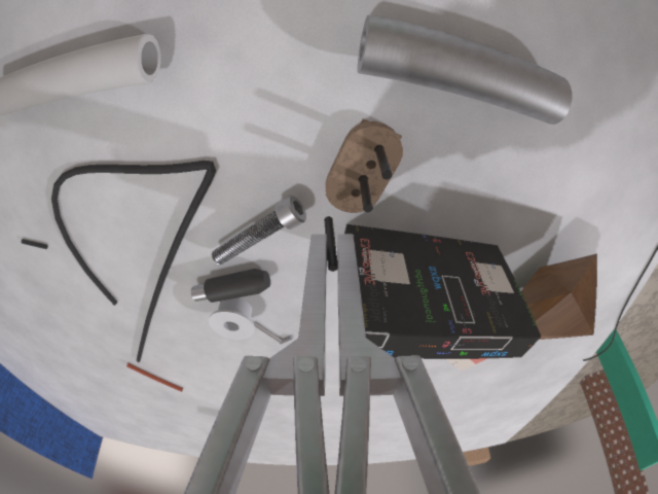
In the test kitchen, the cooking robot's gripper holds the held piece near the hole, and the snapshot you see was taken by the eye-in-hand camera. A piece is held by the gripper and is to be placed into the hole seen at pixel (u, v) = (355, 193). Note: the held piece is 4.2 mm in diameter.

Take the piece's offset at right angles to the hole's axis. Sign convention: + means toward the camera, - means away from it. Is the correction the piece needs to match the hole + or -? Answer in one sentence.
The correction is +.
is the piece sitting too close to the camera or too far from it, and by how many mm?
too far from the camera, 6.1 mm
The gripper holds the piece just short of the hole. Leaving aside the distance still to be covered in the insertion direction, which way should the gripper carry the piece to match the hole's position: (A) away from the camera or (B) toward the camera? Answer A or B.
B
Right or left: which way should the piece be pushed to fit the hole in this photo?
It should be pushed to the right.
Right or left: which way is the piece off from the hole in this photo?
It's off to the left.
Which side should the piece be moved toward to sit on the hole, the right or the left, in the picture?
right
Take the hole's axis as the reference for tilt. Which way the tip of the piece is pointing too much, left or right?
It points too much to the left.
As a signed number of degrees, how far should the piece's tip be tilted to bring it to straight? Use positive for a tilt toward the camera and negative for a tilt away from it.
-2°
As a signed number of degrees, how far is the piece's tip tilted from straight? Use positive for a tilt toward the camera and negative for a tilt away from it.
+2°
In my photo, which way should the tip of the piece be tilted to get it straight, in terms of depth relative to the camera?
Away from the camera
